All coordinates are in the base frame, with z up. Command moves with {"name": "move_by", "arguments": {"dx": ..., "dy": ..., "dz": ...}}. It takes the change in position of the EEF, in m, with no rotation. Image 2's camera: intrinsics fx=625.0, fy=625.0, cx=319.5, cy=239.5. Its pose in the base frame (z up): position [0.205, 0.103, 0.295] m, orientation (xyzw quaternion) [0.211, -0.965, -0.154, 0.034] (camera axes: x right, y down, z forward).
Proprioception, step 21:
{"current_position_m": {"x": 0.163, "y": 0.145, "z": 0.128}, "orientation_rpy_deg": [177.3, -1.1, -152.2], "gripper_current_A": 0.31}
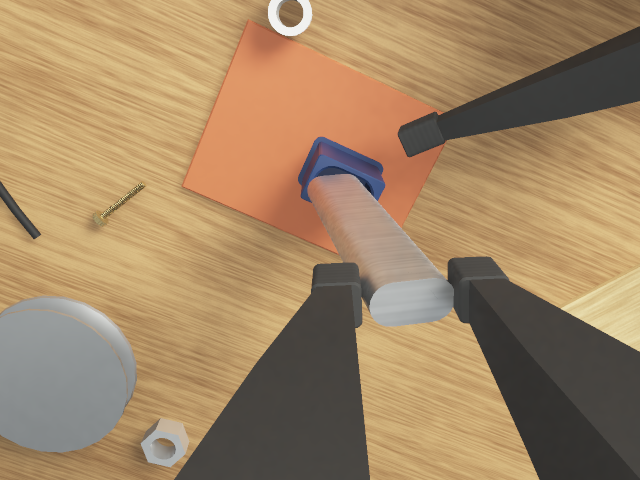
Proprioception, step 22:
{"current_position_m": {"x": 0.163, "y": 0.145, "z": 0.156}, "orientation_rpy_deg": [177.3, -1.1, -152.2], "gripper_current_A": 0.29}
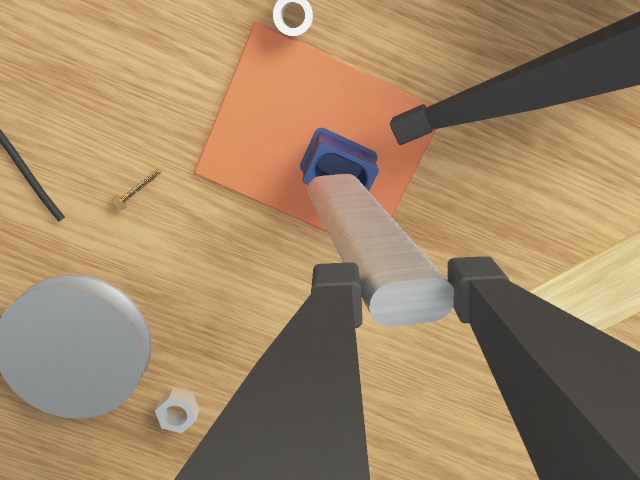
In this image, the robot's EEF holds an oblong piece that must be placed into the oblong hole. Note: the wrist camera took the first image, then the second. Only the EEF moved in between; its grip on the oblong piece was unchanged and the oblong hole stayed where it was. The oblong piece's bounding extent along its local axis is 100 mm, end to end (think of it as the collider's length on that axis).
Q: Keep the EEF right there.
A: {"name": "move_by", "arguments": {"dx": 0.000, "dy": 0.000, "dz": 0.000}}

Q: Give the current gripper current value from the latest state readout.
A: 0.29 A

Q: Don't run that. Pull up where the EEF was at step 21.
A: {"x": 0.163, "y": 0.145, "z": 0.128}
